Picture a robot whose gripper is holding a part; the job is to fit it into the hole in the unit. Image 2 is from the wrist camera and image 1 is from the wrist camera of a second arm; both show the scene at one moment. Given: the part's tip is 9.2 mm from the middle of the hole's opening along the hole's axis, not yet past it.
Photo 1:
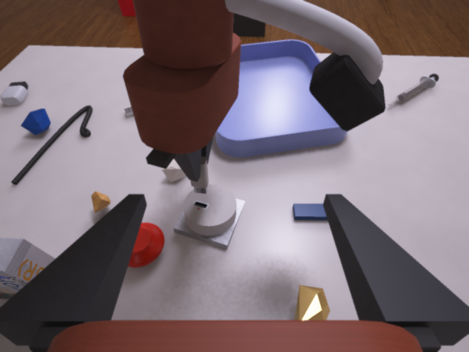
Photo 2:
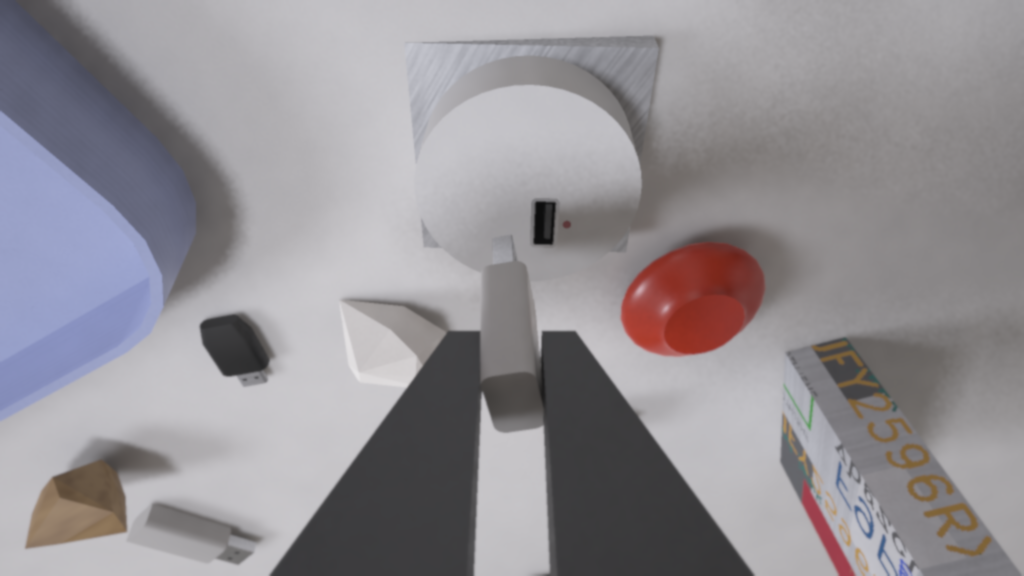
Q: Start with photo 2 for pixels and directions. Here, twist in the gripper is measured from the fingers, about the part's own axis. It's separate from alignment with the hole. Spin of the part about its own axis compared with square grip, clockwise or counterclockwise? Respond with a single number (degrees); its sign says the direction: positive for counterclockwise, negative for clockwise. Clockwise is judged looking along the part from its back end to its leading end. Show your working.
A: Across its leading end, its midline runs from (497, 258) to (516, 254)
Square in the fingers, that would run from (497, 256) to (516, 256)
So it's rolled about 10° counterclockwise
=> 10
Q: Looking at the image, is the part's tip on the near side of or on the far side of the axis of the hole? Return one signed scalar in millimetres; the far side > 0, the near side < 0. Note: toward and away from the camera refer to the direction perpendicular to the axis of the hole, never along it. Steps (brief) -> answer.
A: Photo 2: leading end at (507, 256), hole at (544, 223)
Photo 1: leading end at (200, 191), hole at (200, 204)
Let g be the gap along the axis, d the offset away from photo 2's camera, and s the offset to the right in photo 2
s ≈ -8.6 mm
In photo 2 it looks 7.2 mm out along the axis: 0.56 g + 0.82 d + 0.04 s = 7.2
In photo 1 it looks 1.4 mm across the axis (right is positive): -0.88 d - 0.47 s = 1.4
Solving: g = 9.1 mm, d = 3.0 mm
=> 3.0
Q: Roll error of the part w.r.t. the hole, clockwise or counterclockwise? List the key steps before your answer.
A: Across its leading end, its midline runs from (497, 258) to (516, 254)
Matched to the hole, that would run from (497, 256) to (516, 256)
So it's rolled about 11° counterclockwise
=> counterclockwise
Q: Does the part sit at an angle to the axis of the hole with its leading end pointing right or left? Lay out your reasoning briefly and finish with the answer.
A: Leading end at (507, 256)
30 mm back along its center line: (511, 349)
If it were straight, that would be at (502, 350)
The difference has a component of 9.1 px right
At about 5.18 px/mm, that's 9.1 / 5.18 = 1.8 mm
Its back end leans asin(1.8 / 30) = 3° that way, so its leading end points left
=> left
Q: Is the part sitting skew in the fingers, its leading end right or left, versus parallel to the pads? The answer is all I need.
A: left
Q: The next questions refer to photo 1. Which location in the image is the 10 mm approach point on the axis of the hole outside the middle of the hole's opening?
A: (200, 198)
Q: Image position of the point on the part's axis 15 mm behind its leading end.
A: (199, 181)
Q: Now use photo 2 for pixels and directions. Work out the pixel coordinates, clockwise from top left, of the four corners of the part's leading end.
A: (492, 237), (512, 233), (521, 275), (502, 278)
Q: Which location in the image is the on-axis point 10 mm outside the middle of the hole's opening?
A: (545, 248)
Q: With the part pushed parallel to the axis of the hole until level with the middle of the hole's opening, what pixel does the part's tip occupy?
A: (508, 233)
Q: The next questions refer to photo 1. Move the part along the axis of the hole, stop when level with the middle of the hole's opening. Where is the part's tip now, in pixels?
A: (201, 197)
